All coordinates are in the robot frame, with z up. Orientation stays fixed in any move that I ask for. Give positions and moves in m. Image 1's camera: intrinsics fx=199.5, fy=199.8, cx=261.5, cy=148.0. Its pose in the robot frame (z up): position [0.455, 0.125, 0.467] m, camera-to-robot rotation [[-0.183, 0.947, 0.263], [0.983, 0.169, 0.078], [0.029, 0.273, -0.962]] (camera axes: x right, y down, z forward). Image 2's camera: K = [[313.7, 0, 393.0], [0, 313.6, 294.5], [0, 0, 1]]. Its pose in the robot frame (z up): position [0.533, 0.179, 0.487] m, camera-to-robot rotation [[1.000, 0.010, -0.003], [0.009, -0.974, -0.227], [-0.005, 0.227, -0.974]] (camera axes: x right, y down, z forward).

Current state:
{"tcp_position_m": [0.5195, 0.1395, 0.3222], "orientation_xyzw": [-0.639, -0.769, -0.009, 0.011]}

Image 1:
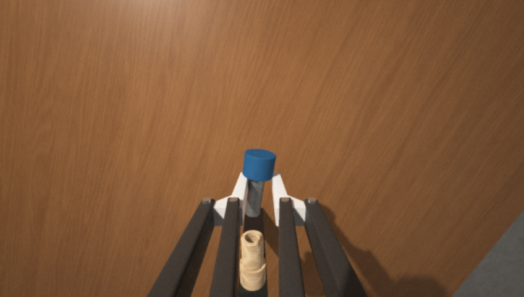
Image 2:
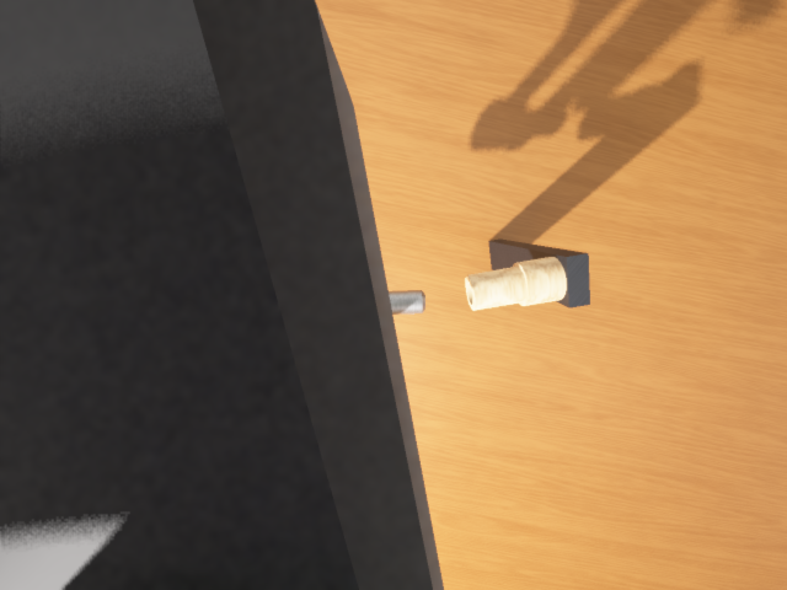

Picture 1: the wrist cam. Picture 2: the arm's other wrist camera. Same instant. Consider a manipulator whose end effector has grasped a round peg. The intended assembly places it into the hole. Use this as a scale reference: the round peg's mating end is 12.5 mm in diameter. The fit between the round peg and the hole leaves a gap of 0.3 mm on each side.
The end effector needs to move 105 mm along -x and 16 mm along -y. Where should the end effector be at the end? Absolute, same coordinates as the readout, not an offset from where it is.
[0.4145, 0.1235, 0.3222]
